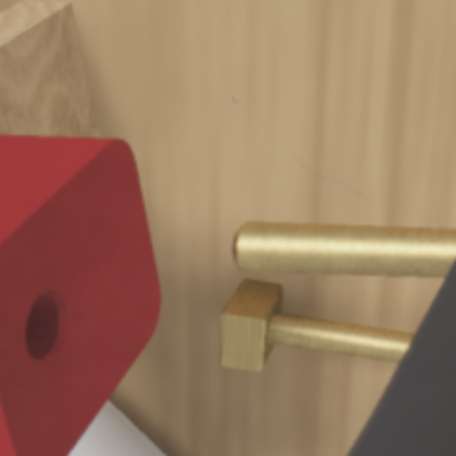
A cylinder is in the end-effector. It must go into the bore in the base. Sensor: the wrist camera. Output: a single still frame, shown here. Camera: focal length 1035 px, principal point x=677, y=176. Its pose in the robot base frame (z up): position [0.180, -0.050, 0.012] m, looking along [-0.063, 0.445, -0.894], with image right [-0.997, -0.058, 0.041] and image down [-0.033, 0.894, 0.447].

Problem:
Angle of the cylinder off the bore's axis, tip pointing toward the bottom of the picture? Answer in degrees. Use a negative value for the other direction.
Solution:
0
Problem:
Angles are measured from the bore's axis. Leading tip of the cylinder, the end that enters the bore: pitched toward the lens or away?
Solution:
Toward the lens
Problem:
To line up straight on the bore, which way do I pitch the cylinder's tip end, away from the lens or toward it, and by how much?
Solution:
Away from the lens, 2°
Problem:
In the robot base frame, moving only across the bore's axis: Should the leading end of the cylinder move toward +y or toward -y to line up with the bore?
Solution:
+y
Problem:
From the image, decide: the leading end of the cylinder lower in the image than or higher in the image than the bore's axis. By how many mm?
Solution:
10 mm higher
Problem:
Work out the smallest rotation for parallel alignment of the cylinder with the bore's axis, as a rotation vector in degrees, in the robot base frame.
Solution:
[0, 2, 1]
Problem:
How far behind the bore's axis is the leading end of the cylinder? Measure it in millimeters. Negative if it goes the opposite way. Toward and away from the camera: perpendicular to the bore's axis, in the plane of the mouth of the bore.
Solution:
6
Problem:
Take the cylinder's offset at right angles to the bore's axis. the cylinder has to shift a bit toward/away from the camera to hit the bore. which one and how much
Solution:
toward, 6 mm
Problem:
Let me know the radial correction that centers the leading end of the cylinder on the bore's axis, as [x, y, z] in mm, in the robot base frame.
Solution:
[0.0, 4.8, 10.5]
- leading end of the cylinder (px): x=238, y=246
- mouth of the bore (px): x=47, y=327
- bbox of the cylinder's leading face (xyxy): [232, 228, 243, 263]
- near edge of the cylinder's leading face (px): x=232, y=245
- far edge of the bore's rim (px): x=64, y=326
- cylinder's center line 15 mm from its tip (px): x=367, y=250
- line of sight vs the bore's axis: 63°
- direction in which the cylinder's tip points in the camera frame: [-0.99, -0.04, -0.10]
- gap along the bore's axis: 18 mm
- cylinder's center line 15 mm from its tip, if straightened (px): x=366, y=249
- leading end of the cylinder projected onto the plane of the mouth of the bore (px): x=83, y=241
